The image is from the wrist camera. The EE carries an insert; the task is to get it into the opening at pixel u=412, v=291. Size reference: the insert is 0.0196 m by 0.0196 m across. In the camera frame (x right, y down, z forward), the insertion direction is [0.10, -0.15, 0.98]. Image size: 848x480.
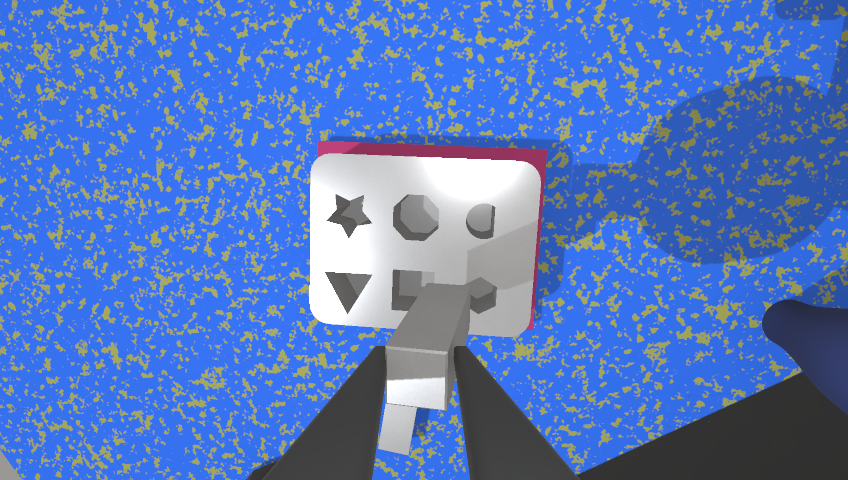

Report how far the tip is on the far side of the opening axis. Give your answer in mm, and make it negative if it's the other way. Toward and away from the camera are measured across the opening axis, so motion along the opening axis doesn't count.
-9

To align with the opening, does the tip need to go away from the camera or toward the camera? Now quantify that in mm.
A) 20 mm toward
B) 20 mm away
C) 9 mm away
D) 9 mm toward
C

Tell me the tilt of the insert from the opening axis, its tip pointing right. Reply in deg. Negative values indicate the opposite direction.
5

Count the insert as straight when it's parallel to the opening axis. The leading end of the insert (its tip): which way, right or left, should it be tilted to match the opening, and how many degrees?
Left, 5°

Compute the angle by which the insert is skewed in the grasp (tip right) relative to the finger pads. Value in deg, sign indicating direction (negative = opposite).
12

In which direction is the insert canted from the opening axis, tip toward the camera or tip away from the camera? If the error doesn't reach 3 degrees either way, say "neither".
Toward

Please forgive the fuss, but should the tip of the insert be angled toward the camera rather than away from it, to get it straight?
No
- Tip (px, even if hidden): x=448, y=304
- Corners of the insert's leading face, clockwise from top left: x=428, y=283, x=469, y=286, x=468, y=325, x=428, y=322
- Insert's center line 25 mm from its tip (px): x=439, y=325
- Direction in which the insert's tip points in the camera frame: [0.20, -0.19, 0.96]
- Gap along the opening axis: 36 mm
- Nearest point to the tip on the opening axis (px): x=403, y=312
